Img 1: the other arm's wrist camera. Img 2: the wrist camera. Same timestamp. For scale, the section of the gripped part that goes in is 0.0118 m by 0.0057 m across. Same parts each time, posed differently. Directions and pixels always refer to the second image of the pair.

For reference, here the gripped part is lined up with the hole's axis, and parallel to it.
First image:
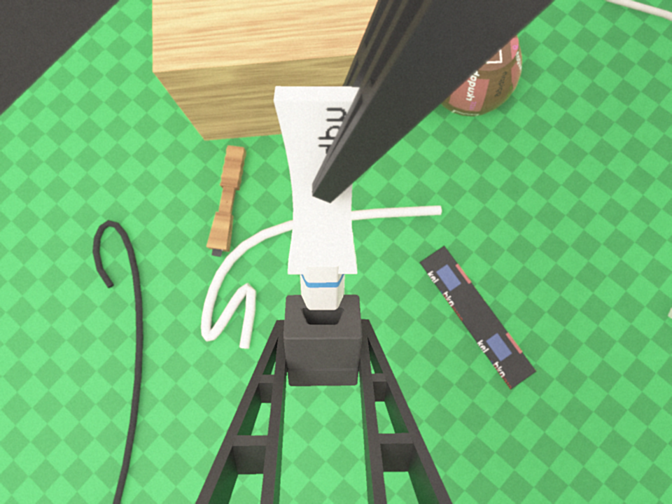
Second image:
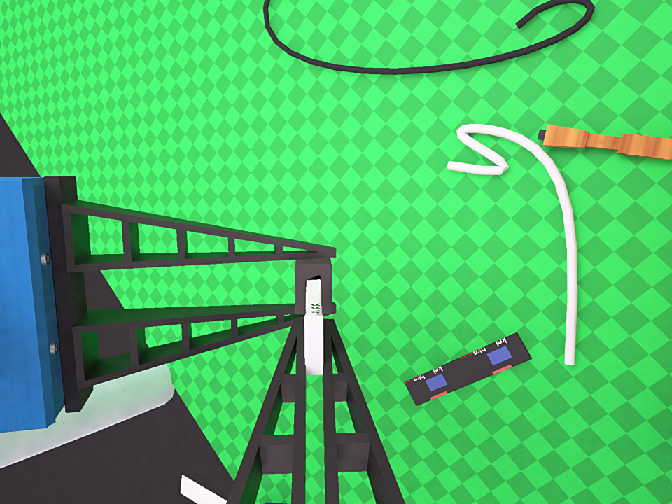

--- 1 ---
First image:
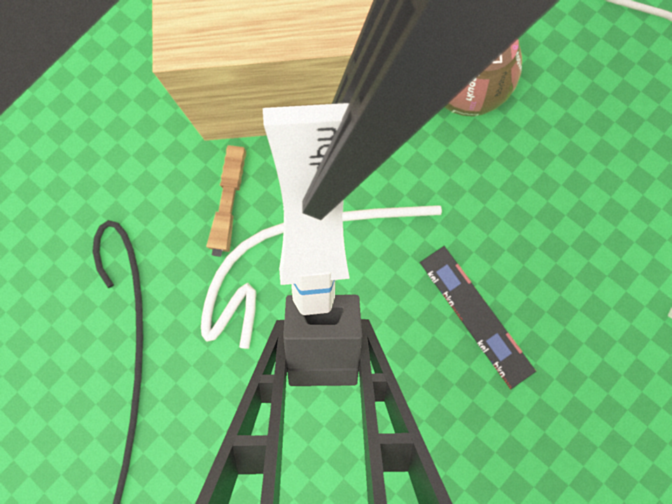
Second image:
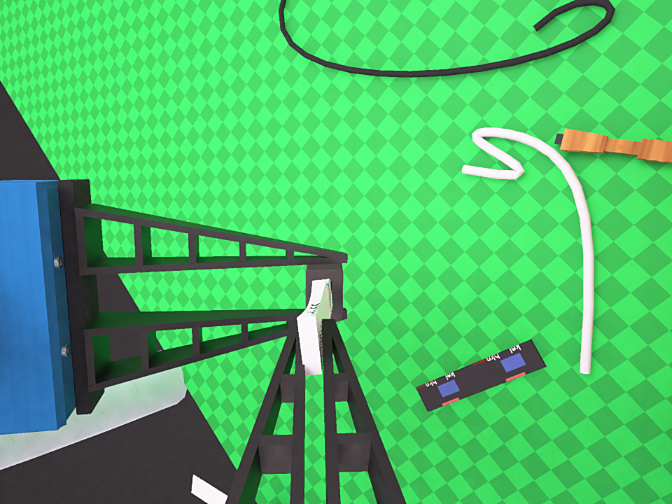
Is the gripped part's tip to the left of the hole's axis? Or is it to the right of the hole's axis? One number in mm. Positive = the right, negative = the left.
0.1
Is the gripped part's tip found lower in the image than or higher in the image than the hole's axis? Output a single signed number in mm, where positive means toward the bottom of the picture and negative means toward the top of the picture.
-2.2
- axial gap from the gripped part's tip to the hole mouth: 4.4 mm

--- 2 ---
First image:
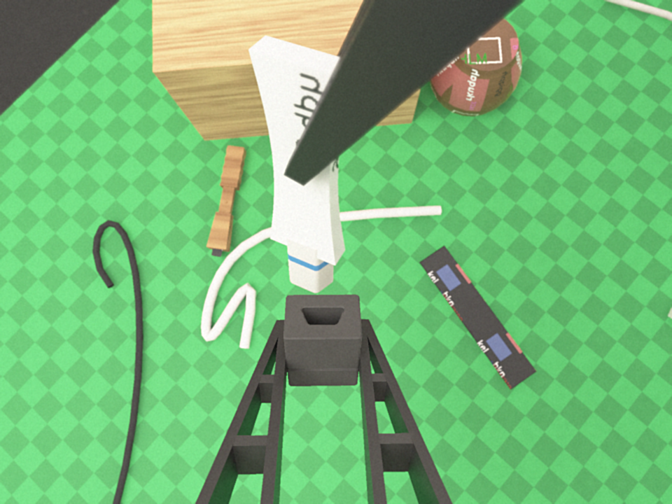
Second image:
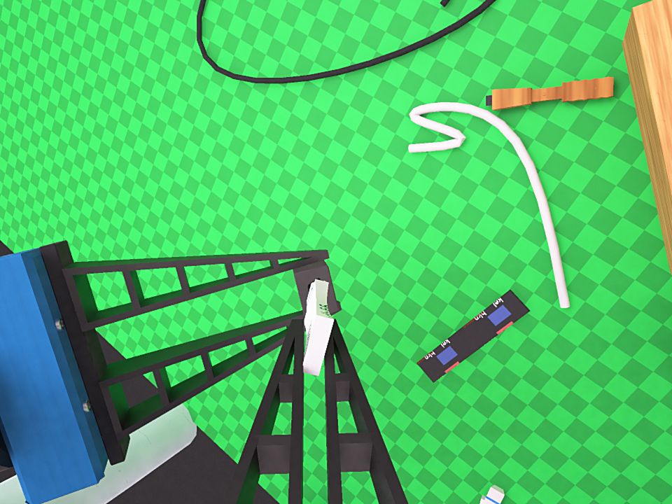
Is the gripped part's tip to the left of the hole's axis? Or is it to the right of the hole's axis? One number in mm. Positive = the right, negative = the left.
-1.6
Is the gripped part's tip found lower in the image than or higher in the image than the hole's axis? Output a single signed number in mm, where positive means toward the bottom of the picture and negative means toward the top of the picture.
-3.4
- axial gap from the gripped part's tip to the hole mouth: 16.2 mm

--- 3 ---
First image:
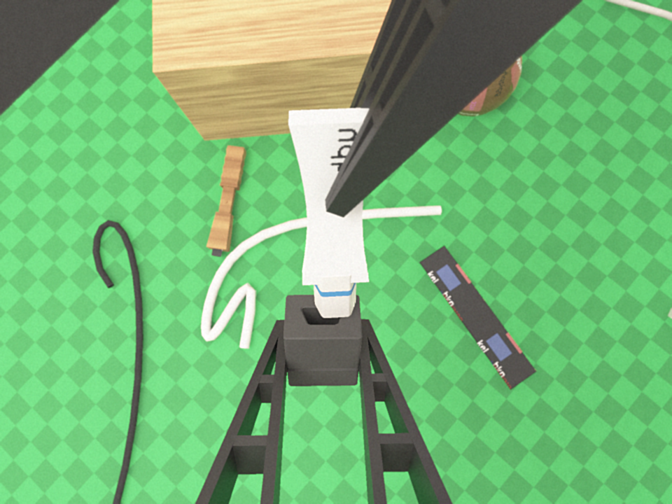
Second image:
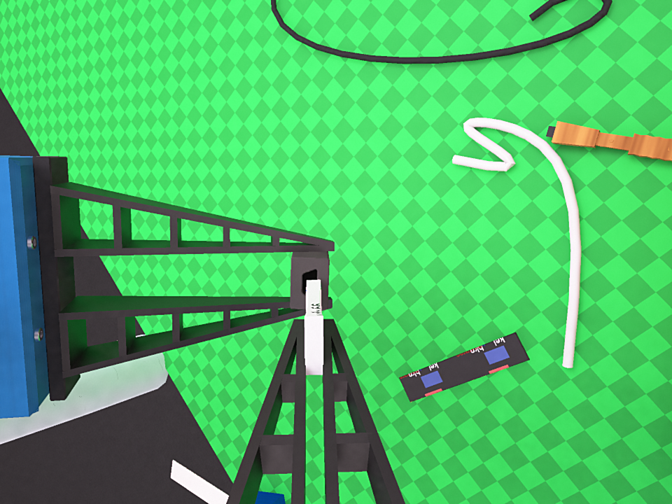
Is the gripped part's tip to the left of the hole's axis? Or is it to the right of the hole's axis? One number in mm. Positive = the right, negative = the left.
1.6
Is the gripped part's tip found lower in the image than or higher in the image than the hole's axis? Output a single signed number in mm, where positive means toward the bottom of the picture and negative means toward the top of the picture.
3.8
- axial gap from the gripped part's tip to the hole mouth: 0.3 mm
